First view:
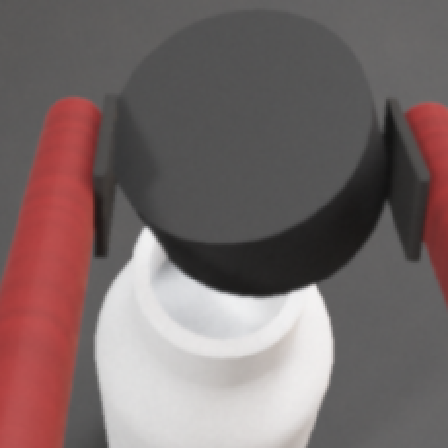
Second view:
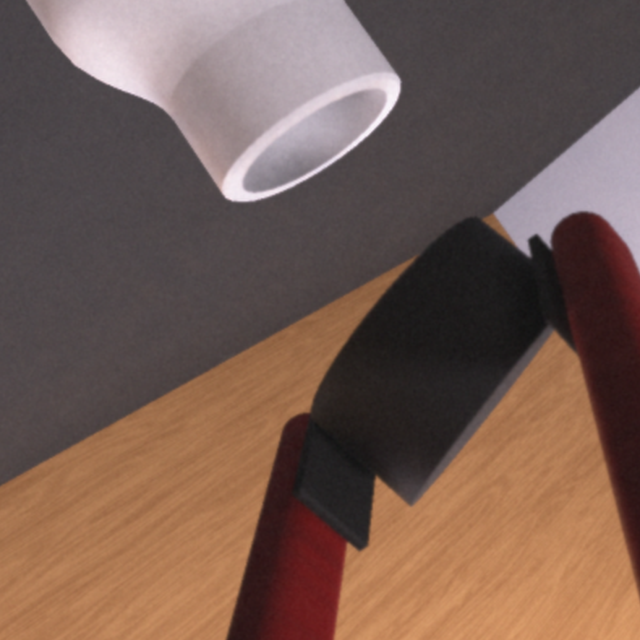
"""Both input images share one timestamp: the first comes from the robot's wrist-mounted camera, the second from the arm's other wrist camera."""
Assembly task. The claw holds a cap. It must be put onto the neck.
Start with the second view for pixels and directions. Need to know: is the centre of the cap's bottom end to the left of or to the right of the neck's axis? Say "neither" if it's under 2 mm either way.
Left

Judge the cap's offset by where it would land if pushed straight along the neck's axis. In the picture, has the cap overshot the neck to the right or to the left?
It has overshot to the left.

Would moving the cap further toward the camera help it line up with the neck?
Yes

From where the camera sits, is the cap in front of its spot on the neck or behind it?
behind

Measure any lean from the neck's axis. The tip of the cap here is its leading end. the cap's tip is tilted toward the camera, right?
no

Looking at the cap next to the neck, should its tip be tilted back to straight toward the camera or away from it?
Its tip should be tilted back toward the camera.

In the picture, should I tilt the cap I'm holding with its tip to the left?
No

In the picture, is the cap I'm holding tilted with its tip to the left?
Yes
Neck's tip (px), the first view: (221, 267)
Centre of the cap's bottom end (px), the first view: (265, 179)
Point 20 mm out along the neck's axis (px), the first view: (227, 201)
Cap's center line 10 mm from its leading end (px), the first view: (247, 141)
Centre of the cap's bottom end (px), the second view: (398, 317)
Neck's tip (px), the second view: (316, 142)
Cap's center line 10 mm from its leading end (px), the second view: (459, 368)
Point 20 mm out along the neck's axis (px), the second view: (406, 271)
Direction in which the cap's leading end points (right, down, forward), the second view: [-0.77, -0.60, 0.21]
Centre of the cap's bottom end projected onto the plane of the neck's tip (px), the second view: (294, 164)
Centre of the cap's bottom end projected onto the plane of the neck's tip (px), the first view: (252, 260)

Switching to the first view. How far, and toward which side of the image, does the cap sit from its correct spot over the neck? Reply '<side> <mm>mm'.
right 5mm
